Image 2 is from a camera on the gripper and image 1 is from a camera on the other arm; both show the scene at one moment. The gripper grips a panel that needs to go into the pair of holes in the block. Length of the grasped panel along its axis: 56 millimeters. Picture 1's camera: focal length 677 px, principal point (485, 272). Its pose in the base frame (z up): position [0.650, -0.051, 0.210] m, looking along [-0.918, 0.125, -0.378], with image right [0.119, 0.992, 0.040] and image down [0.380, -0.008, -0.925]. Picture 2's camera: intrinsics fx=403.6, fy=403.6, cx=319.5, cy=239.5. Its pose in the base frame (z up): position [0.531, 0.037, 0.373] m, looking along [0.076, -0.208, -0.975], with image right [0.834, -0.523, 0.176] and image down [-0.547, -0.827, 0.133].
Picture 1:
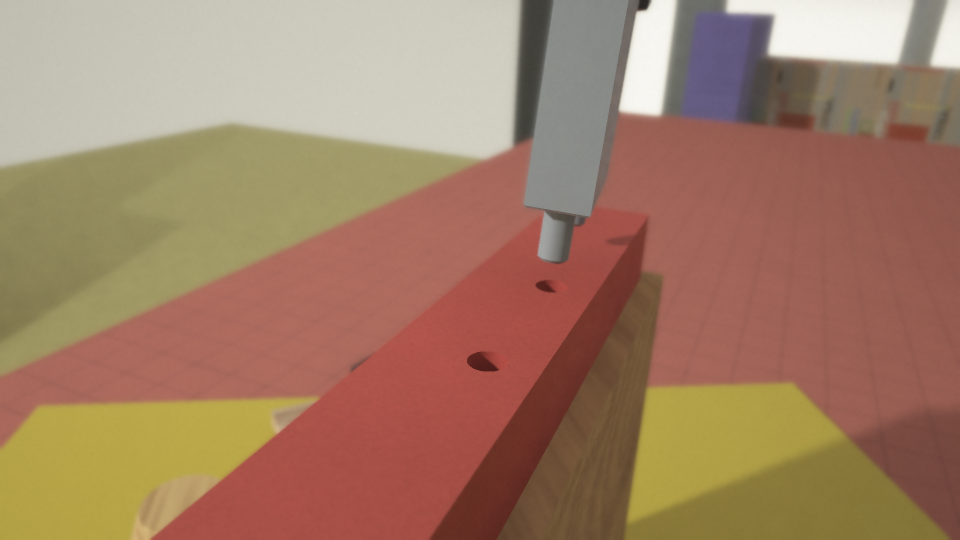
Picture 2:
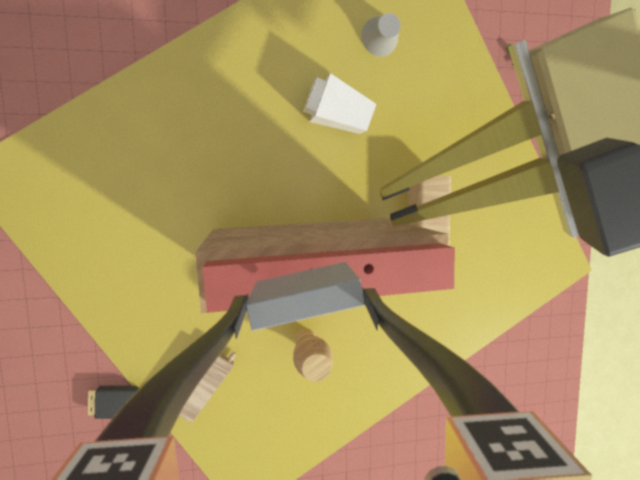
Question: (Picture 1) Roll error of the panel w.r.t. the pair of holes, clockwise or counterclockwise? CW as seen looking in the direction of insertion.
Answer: counterclockwise
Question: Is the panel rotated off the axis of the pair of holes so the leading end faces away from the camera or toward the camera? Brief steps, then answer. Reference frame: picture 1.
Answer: If it were straight, the panel would be seen about 71° from end-on
It's seen about 77° from end-on
Its back end leans 77 - 71 = 6° away from the camera, so its leading end points toward the camera
Answer: toward
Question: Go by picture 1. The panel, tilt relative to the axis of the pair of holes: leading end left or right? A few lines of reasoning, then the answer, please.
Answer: Leading end at (563, 240)
30 mm back along its center line: (589, 81)
If it were straight, that would be at (577, 81)
The difference has a component of 12.8 px right
At about 5.59 px/mm, that's 12.8 / 5.59 = 2.3 mm
Its back end leans asin(2.3 / 30) = 4° that way, so its leading end points left
Answer: left
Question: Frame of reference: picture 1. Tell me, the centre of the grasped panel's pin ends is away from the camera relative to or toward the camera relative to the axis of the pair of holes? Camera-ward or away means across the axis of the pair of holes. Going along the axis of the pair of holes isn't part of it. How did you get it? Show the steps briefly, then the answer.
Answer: Picture 1: leading end at (563, 240), pair of holes at (523, 319)
Picture 2: leading end at (303, 278), pair of holes at (340, 271)
Let g be the gap along the axis, d the offset away from picture 1's camera, and s the offset to the right in picture 1
s ≈ 6.1 mm
In picture 1 it looks 15.9 mm out along the axis: 0.9 g + 0.44 d - 0.01 s = 15.9
In picture 2 it looks 16.1 mm across the axis (down is positive): 0.89 d - 0.46 s = 16.1
Solving: g = 7.3 mm, d = 21.2 mm
Answer: away
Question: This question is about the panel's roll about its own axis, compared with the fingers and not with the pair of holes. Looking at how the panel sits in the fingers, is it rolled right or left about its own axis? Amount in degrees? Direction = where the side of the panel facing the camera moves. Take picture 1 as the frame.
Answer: right, 9°
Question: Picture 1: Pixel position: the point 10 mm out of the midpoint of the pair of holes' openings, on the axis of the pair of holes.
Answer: (526, 264)
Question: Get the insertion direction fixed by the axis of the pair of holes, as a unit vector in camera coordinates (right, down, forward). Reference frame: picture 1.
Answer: [-0.04, 0.93, 0.38]
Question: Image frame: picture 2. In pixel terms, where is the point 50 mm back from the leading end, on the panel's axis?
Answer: (305, 301)
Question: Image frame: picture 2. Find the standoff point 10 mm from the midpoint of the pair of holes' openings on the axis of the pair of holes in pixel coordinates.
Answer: (345, 275)
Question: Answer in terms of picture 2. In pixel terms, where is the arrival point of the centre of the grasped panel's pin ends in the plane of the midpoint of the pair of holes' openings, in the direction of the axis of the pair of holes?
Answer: (301, 274)
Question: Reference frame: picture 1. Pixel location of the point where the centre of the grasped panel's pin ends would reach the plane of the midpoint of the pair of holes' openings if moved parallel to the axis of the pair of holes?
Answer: (560, 275)
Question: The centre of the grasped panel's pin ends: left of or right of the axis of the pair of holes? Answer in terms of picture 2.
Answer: left
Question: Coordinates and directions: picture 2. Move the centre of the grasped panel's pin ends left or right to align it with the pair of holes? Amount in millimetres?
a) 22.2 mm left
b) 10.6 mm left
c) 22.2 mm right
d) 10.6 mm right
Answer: c
